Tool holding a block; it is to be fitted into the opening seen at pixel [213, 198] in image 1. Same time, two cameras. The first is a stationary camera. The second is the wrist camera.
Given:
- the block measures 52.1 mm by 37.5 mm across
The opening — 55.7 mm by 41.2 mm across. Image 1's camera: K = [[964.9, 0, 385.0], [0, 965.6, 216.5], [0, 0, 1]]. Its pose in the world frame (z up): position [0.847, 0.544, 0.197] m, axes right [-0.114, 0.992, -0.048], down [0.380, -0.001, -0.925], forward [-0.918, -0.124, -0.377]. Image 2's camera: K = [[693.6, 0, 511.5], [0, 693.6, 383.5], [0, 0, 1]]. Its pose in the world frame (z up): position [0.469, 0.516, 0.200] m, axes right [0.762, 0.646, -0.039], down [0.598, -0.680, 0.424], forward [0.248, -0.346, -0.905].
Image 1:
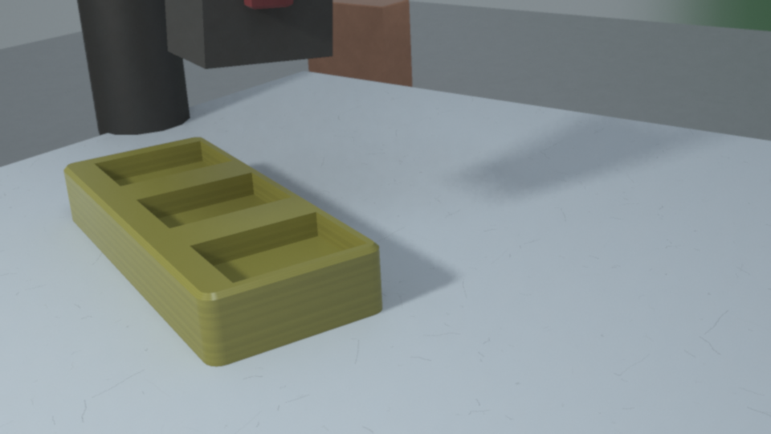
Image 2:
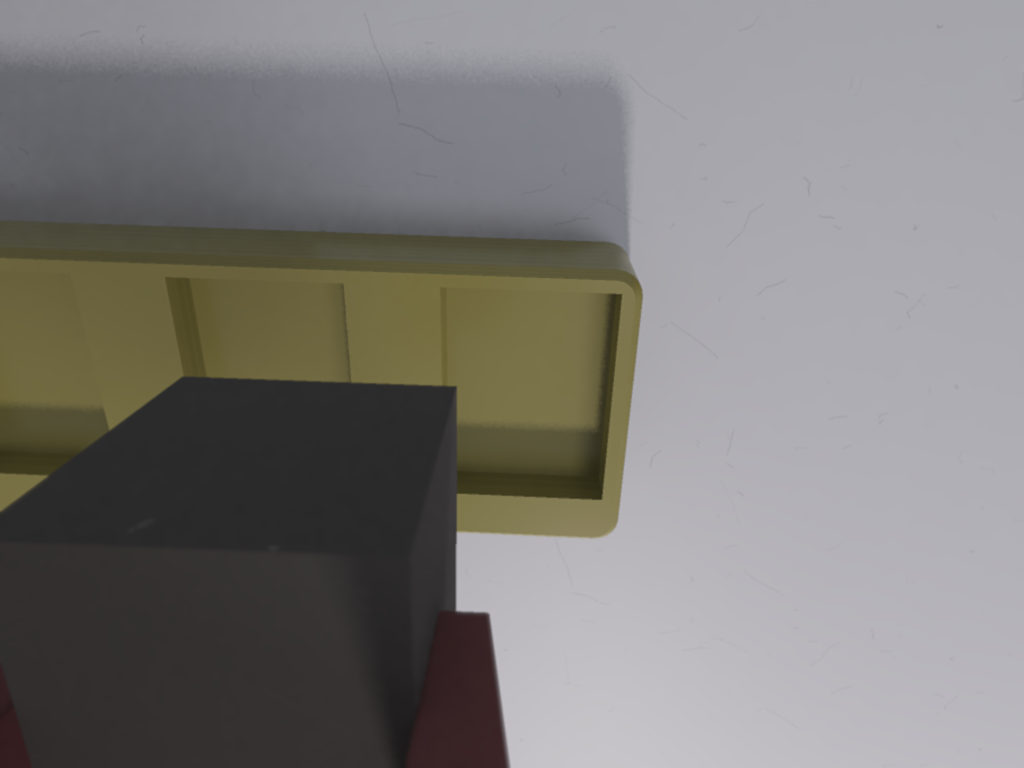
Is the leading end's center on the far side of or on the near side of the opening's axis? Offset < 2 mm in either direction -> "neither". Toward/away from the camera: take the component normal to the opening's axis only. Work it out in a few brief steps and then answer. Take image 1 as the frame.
Image 1: leading end at (250, 53), opening at (213, 198)
Image 2: leading end at (331, 543), opening at (268, 390)
Let g be the gap along the axis, d the offset away from image 1's camera, and s the offset to the right in image 1
s ≈ 21.3 mm
In image 1 it looks 53.6 mm out along the axis: 0.94 g + 0.34 d - 0.01 s = 53.6
In image 2 it looks 21.1 mm across the axis (right is positive): -0.95 d - 0.31 s = 21.1
Solving: g = 67.8 mm, d = -29.2 mm
Final answer: Near side

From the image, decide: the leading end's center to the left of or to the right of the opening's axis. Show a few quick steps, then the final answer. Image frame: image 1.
Leading end at (250, 53), opening at (213, 198)
Gap along the axis ≈ 68.1 mm
Pushed straight in, it lands at (266, 217)
Its miss has a component of 50.7 px right
Scale that way ≈ 2.38 px/mm
Offset = 50.7 / 2.38 = 21.3 mm
Final answer: Right
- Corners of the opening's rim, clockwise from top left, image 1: (136, 199), (251, 172), (291, 197), (169, 228)
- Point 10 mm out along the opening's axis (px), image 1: (210, 176)
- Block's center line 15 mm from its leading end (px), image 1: (248, 14)
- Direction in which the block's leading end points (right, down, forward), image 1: [-0.02, 0.94, 0.35]
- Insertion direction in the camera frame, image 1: [0.05, 0.93, 0.38]
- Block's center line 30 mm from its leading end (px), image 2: (258, 700)
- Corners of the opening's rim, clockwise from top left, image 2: (164, 276), (343, 283), (359, 489), (204, 482)
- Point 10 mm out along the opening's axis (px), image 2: (253, 408)
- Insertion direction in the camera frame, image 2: [0.04, -0.42, 0.90]
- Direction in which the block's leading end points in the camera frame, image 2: [0.02, -0.36, 0.93]
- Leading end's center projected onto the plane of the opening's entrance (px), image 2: (409, 362)
